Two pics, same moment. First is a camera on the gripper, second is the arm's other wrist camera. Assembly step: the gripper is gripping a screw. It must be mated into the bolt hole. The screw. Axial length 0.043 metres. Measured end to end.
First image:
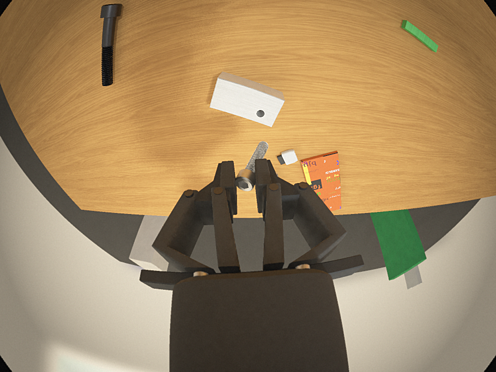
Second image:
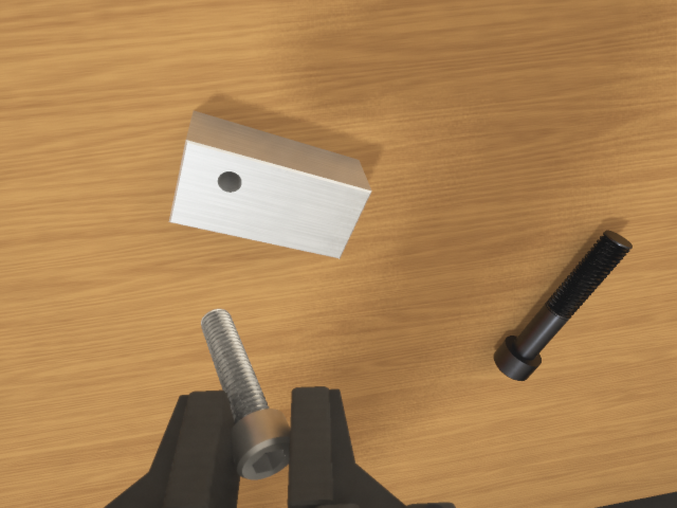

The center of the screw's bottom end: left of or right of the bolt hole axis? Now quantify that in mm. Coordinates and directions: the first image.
2 mm right
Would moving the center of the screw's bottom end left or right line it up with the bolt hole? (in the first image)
left
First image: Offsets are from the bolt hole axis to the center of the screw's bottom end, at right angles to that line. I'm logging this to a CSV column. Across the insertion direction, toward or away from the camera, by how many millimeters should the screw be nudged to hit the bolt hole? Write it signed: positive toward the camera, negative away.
-5
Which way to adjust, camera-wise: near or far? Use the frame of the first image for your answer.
Far.
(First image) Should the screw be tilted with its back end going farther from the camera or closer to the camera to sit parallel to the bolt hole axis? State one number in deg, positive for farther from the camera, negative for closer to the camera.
0
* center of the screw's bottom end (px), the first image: (263, 145)
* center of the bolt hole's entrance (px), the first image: (260, 113)
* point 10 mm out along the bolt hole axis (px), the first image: (260, 117)
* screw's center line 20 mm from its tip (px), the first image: (255, 161)
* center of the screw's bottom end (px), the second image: (215, 319)
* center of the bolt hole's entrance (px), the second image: (229, 182)
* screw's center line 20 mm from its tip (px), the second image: (236, 376)
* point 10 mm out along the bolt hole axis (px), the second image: (228, 195)
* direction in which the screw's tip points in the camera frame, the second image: [-0.44, -0.55, 0.71]
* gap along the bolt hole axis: 65 mm
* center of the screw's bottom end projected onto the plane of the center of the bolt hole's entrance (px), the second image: (225, 193)
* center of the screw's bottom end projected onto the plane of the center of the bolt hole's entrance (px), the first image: (262, 109)
